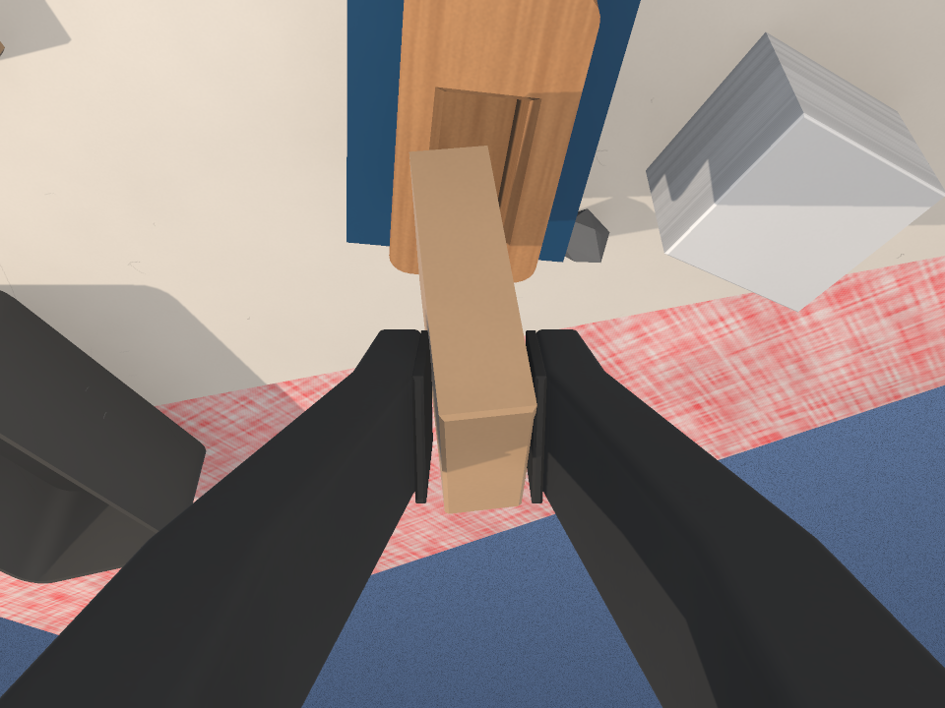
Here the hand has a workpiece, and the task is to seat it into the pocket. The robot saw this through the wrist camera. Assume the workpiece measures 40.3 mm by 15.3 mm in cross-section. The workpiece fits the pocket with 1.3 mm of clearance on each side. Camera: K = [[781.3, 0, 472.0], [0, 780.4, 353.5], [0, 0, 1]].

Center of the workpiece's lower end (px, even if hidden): [449, 217]
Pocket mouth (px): [474, 184]
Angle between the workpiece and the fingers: 38°
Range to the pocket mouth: 18.0 cm
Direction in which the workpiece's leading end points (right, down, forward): [-0.12, -0.84, 0.53]
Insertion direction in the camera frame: [0.00, -0.77, 0.64]
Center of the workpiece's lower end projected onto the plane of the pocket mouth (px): [450, 182]

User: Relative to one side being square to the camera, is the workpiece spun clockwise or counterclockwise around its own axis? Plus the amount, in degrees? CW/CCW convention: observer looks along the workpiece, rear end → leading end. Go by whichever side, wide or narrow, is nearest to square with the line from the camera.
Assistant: 5° clockwise

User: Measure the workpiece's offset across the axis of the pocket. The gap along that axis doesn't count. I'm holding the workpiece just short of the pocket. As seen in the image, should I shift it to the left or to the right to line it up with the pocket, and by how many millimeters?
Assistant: To the right, 5 mm

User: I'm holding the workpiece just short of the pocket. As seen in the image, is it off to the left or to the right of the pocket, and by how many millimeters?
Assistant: To the left, 5 mm

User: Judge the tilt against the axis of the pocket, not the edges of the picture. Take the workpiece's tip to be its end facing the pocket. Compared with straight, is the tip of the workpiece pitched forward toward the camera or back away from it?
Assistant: The tip is pitched forward toward the camera.

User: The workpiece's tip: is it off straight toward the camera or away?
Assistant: Toward, by 7°.

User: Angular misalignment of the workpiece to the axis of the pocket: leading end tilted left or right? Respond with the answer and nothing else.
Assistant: Left

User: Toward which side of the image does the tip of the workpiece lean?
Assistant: Left

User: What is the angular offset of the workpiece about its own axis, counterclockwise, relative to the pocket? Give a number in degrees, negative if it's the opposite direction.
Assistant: 7
